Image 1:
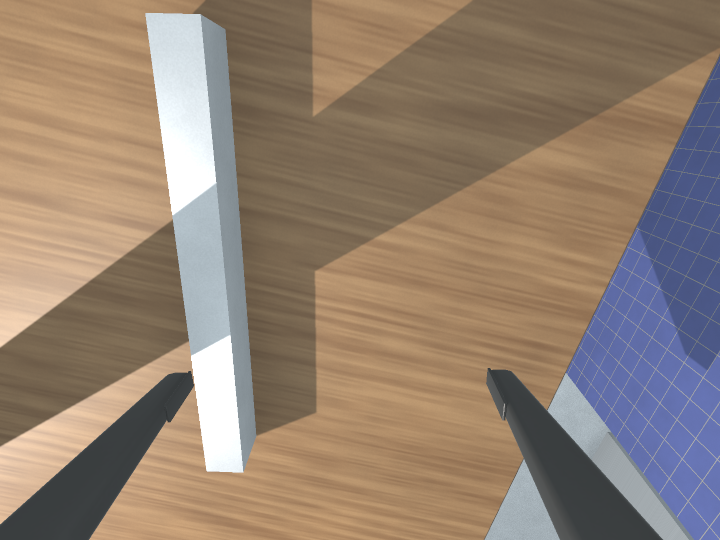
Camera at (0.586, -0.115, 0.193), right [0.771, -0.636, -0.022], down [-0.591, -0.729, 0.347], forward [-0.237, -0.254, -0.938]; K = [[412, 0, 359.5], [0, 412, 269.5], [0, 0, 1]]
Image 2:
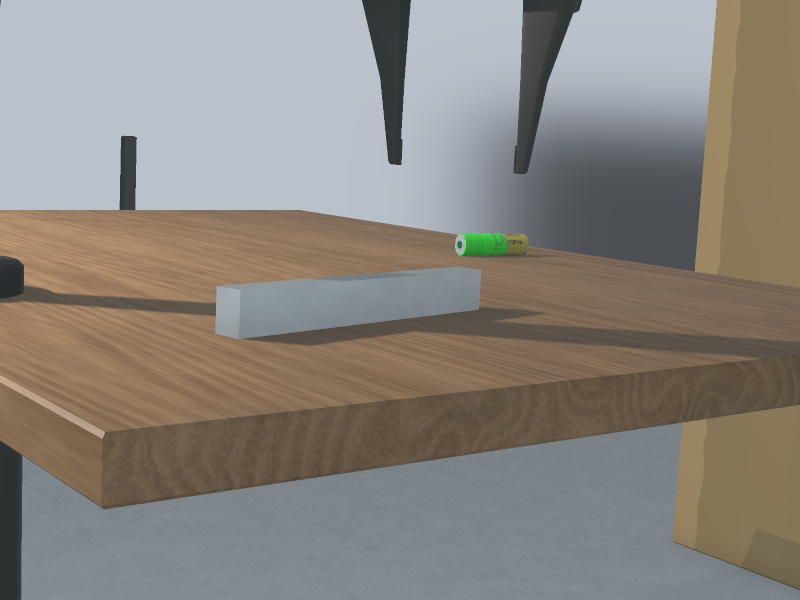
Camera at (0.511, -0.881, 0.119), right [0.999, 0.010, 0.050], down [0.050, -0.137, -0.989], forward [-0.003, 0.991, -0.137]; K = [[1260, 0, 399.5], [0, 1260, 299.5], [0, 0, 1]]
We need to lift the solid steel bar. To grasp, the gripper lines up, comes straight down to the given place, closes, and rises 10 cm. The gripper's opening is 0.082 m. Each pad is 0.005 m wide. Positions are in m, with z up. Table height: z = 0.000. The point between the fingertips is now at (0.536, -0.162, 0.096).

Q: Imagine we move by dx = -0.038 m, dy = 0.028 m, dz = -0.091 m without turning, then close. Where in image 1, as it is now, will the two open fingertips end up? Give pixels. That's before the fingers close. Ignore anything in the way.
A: (172, 272) and (338, 269)

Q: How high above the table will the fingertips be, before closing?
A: 0.005 m

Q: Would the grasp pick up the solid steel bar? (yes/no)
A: yes
